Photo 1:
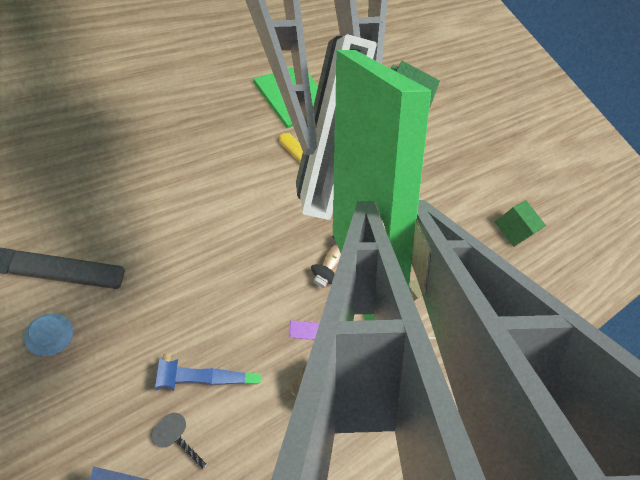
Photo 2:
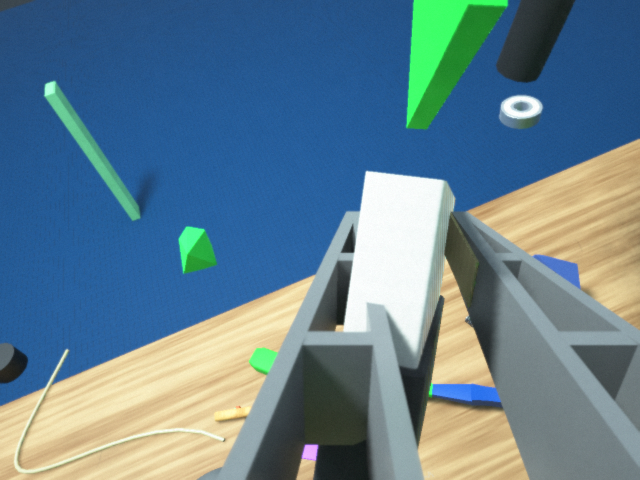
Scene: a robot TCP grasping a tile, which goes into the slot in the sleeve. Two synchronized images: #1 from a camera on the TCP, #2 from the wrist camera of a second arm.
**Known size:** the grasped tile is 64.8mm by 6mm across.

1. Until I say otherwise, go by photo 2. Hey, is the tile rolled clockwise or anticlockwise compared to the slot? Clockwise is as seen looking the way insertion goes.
Anticlockwise
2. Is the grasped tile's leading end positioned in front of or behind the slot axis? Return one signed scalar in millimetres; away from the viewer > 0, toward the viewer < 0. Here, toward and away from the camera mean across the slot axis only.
2.8
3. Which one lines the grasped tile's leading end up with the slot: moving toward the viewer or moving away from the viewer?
Toward
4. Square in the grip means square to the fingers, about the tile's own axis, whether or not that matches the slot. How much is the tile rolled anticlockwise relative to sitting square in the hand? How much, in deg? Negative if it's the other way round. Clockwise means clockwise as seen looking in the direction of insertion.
-1
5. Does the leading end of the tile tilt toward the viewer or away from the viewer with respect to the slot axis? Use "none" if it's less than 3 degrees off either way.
Toward
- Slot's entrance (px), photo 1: (337, 132)
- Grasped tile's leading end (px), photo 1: (342, 149)
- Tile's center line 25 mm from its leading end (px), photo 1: (358, 173)
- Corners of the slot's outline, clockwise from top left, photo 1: (350, 43), (368, 48), (325, 212), (309, 209)
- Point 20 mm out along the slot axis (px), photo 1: (343, 140)
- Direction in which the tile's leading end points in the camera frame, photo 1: [-0.15, -0.46, 0.87]
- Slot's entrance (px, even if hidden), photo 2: (424, 189)
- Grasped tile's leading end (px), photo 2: (441, 86)
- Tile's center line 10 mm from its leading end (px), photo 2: (443, 43)
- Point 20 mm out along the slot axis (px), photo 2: (438, 98)
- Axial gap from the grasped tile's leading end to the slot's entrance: 23.3 mm
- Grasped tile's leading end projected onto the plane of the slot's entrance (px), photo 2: (425, 190)
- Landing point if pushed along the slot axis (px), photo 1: (335, 139)
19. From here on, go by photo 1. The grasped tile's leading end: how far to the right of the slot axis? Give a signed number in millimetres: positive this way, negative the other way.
-0.7
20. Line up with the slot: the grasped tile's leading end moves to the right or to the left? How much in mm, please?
0.7 mm right
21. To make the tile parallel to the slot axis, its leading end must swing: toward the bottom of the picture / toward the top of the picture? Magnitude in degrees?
8 degrees down
